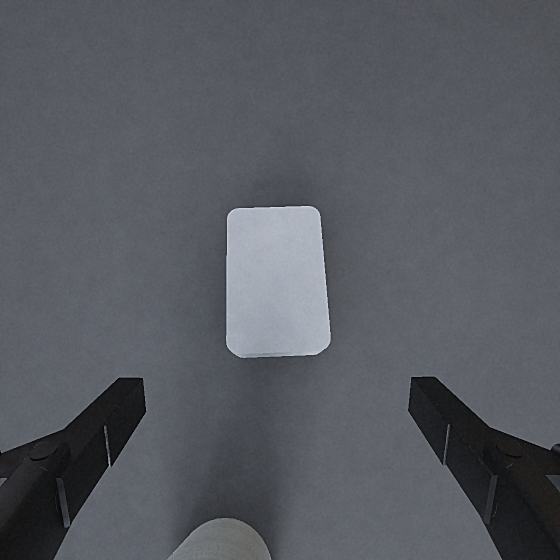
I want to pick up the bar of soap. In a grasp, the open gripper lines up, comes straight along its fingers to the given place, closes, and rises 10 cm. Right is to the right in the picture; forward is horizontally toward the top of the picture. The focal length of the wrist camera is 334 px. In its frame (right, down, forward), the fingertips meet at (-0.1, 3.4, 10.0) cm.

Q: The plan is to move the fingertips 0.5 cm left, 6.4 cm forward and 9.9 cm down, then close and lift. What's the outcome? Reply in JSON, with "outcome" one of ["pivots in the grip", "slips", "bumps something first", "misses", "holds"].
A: {"outcome": "holds"}
